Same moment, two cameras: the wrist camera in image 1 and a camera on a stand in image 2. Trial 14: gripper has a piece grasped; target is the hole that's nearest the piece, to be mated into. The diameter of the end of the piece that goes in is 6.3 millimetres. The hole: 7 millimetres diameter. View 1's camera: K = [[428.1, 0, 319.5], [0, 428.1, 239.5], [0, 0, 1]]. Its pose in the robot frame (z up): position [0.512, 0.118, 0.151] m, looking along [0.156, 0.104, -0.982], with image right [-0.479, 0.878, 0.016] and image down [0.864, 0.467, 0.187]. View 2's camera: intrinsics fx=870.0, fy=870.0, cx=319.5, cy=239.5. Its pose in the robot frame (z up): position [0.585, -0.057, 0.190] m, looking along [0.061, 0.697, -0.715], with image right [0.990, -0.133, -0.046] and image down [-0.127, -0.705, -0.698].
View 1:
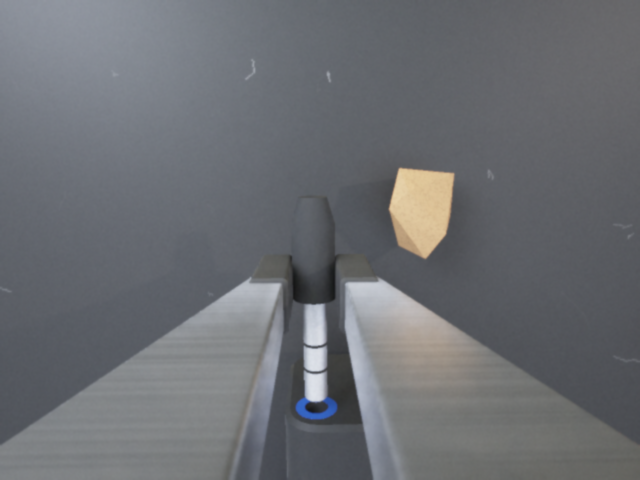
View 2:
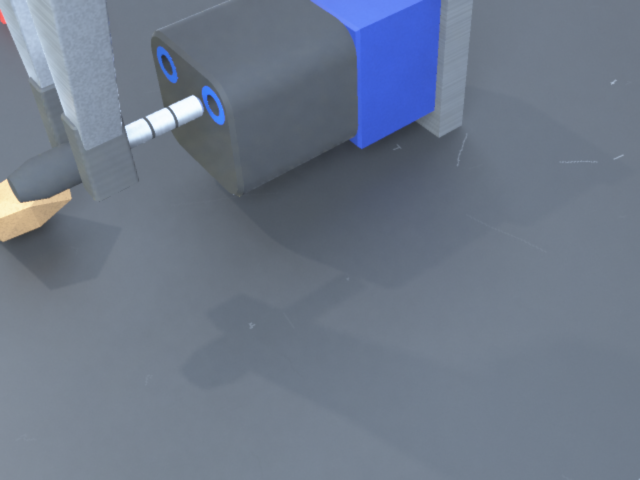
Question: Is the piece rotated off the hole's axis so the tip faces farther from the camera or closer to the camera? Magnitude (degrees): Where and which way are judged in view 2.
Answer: 0°
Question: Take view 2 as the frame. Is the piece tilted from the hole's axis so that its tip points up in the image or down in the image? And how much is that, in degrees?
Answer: 0°
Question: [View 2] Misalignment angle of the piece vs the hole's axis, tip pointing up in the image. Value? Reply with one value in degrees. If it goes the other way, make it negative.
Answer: 0
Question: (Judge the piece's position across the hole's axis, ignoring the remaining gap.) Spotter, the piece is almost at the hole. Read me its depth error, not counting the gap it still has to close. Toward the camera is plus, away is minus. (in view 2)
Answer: +1.6 mm
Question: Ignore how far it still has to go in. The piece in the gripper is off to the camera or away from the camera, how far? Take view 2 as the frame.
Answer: To the camera, 1.6 mm.
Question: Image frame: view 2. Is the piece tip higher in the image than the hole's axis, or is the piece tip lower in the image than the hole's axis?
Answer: Higher
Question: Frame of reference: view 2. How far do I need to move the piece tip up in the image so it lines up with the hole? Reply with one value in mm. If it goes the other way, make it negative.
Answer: -1.9
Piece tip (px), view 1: [316, 397]
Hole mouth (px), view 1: [316, 406]
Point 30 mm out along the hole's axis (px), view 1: [315, 309]
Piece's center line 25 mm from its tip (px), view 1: [314, 314]
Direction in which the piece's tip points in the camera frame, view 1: [0.02, 0.98, 0.19]
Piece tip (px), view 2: [199, 104]
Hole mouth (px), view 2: [213, 105]
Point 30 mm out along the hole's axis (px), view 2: [122, 147]
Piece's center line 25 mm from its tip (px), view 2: [122, 139]
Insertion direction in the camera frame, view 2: [0.80, -0.45, 0.39]
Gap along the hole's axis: 4.3 mm
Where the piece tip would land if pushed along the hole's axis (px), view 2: [212, 98]
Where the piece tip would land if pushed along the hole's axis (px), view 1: [316, 411]
